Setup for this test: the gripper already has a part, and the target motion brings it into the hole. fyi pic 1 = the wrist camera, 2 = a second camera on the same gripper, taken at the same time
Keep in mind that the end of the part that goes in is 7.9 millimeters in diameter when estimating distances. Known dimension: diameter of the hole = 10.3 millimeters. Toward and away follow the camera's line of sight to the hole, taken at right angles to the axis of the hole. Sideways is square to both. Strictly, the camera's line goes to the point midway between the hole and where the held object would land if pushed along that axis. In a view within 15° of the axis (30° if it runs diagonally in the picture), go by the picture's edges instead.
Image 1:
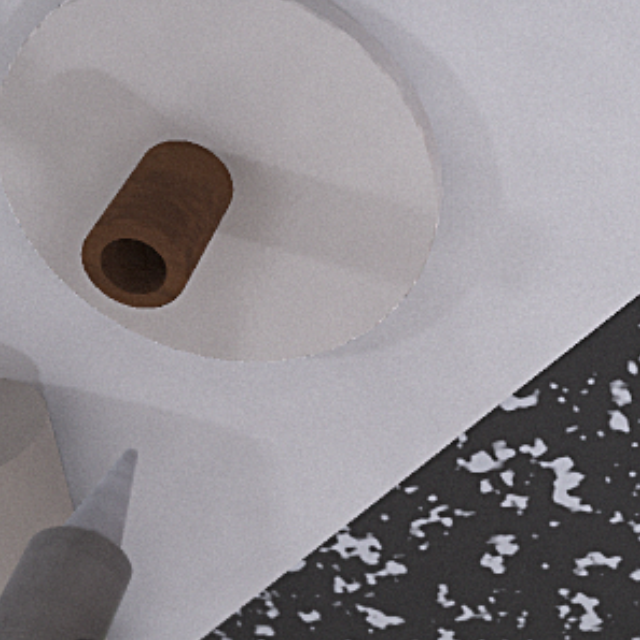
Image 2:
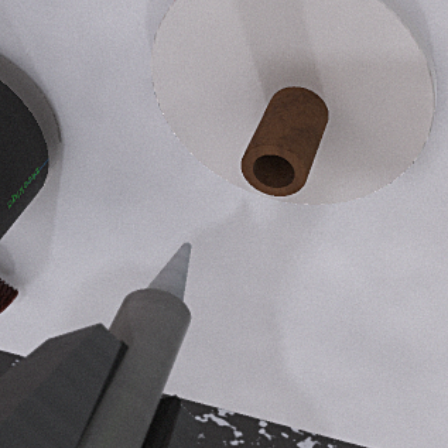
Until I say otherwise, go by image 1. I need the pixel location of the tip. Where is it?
(131, 452)
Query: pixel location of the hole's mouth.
(133, 266)
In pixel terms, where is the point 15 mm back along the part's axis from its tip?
(86, 547)
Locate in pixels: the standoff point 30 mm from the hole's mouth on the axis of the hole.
(54, 393)
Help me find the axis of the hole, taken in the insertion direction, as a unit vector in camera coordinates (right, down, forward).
[0.07, -0.54, 0.84]
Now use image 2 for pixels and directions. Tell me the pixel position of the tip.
(187, 245)
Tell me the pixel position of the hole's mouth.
(273, 171)
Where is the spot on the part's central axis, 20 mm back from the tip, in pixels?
(150, 326)
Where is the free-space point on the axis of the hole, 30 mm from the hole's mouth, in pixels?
(236, 259)
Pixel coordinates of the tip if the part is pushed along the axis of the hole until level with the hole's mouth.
(247, 127)
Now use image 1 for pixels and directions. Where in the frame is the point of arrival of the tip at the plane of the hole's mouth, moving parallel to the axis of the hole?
(221, 275)
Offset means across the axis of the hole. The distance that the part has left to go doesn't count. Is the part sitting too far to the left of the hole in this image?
No
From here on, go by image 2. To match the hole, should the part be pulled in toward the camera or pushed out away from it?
Pushed out
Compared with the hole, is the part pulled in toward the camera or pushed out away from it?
Pulled in
